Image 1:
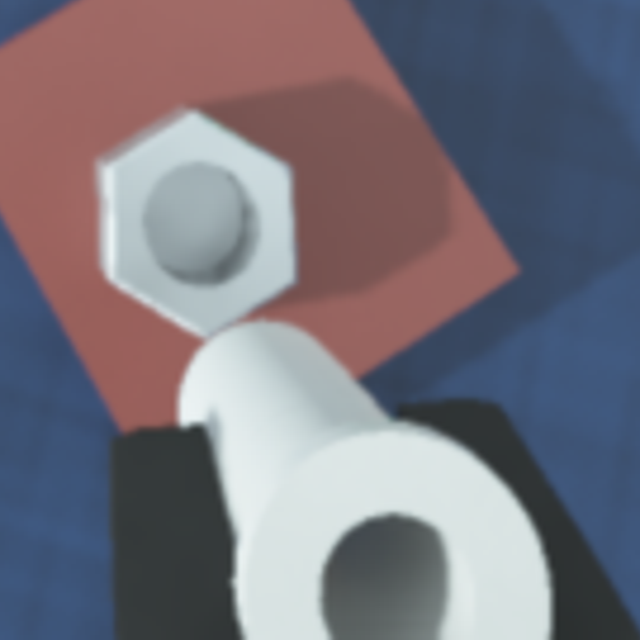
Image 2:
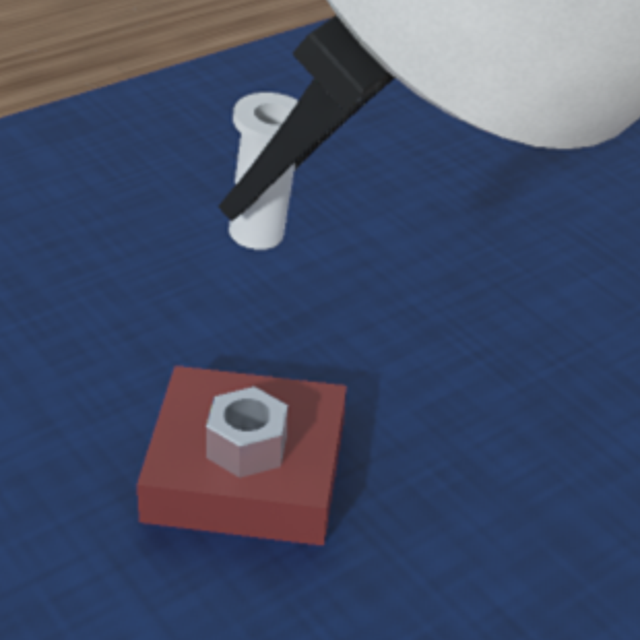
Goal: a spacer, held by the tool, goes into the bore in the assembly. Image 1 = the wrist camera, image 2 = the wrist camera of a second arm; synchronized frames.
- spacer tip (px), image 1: [266, 412]
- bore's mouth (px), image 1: [201, 224]
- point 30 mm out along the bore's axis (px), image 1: [249, 259]
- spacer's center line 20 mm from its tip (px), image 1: [340, 518]
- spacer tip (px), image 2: [256, 231]
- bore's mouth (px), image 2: [247, 414]
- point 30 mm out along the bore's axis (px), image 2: [248, 326]
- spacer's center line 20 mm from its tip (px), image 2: [267, 158]
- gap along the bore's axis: 6.42 cm
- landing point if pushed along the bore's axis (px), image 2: [253, 435]
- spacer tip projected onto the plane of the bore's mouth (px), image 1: [157, 285]

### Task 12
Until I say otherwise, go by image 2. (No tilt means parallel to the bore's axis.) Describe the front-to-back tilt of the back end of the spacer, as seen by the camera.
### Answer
Leaning toward the camera

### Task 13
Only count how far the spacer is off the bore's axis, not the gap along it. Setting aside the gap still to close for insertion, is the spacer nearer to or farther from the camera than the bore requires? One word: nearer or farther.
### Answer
nearer

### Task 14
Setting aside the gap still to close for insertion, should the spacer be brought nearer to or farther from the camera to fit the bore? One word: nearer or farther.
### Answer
farther

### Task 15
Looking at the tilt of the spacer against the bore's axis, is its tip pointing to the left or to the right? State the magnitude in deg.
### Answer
6° left

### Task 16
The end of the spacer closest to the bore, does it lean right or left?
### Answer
It leans left.

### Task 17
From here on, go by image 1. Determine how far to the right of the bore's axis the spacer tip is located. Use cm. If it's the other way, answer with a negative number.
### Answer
-0.50

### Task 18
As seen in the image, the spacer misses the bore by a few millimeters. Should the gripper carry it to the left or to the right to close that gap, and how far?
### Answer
To the right, 5.0 mm
